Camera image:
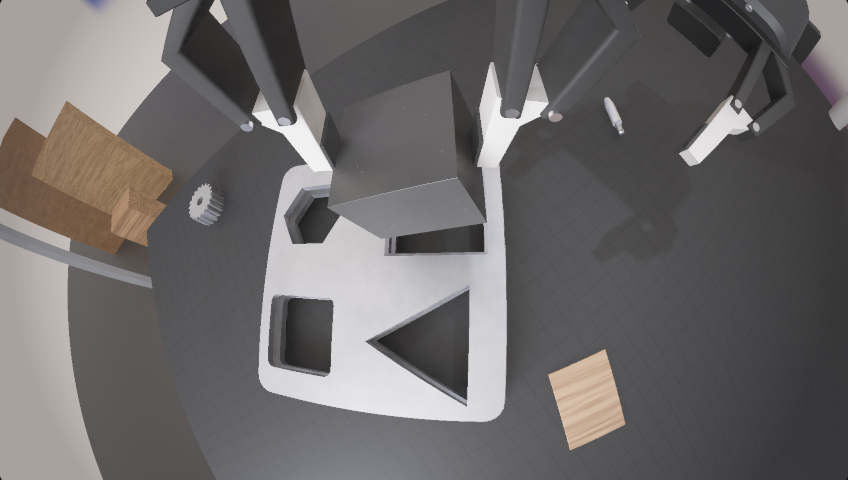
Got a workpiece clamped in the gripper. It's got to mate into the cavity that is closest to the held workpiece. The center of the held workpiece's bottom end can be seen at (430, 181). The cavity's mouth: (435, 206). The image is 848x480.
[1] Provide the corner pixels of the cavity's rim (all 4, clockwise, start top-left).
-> (393, 168), (480, 163), (484, 250), (387, 252)
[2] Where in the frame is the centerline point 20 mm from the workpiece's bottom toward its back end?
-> (413, 161)
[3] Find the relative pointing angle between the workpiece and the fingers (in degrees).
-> 24.0
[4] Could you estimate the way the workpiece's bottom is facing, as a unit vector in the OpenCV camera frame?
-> [0.41, 0.30, 0.86]
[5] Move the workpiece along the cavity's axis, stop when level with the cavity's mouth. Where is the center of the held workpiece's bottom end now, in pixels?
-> (438, 204)
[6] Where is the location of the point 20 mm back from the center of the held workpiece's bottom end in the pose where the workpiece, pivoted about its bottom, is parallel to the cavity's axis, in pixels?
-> (422, 161)
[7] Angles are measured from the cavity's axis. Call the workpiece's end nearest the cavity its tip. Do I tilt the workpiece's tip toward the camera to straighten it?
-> No.
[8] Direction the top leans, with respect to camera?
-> Away from the camera.
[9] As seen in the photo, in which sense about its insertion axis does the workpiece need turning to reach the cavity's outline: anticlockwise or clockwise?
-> clockwise
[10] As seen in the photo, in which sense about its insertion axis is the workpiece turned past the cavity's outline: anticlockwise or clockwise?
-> anticlockwise
